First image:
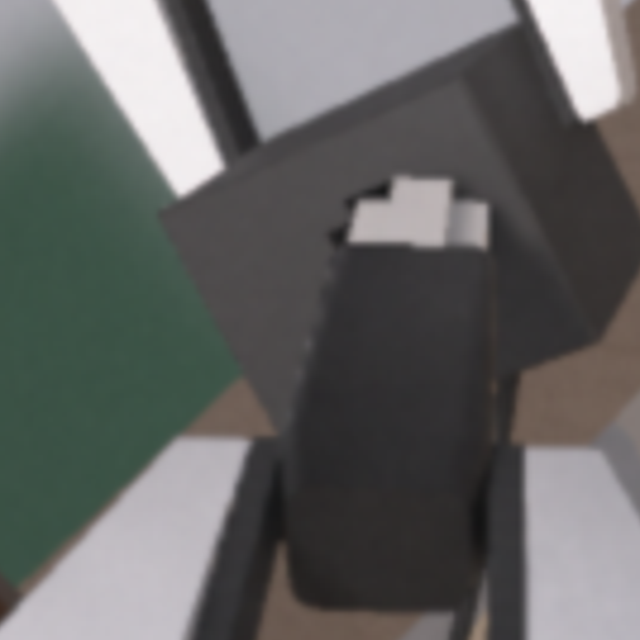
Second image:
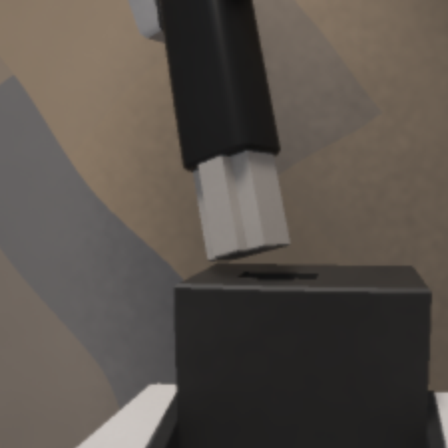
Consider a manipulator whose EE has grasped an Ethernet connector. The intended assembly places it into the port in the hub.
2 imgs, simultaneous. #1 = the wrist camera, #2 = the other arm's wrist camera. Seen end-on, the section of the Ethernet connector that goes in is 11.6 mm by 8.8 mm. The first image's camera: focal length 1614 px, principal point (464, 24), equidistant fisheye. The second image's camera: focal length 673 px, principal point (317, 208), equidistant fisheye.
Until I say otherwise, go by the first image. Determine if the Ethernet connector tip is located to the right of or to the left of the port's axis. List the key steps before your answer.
Tip at (423, 234), port at (395, 243)
Gap along the axis ≈ 3.4 mm
Pushed straight in, it lands at (434, 222)
Its miss has a component of 39.7 px to the right
Scale that way ≈ 10.18 px/mm
Offset = 39.7 / 10.18 = 3.9 mm
Answer: right

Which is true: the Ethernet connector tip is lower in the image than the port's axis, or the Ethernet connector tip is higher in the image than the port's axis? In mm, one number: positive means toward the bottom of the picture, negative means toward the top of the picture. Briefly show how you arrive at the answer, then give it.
Tip at (423, 234), port at (395, 243)
Gap along the axis ≈ 3.4 mm
Pushed straight in, it lands at (434, 222)
Its miss has a component of 25.8 px toward the top of the picture
Scale that way ≈ 9.94 px/mm
Offset = 25.8 / 9.94 = 2.6 mm
Answer: -2.6

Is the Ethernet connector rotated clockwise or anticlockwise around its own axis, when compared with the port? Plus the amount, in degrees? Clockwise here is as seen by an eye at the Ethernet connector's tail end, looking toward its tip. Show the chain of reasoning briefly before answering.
Across its tip, its midline runs from (359, 232) to (486, 235)
Matched to the port, that would run from (368, 260) to (479, 206)
So it's rolled about 29° clockwise
Answer: 29° clockwise
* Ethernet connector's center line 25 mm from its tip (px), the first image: (405, 358)
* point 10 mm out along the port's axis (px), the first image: (358, 280)
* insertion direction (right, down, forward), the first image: [0.30, -0.21, 0.93]
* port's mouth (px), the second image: (278, 275)
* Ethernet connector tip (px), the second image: (249, 253)
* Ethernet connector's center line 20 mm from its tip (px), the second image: (227, 132)
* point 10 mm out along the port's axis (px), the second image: (279, 212)
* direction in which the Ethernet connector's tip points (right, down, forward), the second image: [0.19, 0.97, -0.15]
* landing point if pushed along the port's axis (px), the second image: (249, 275)
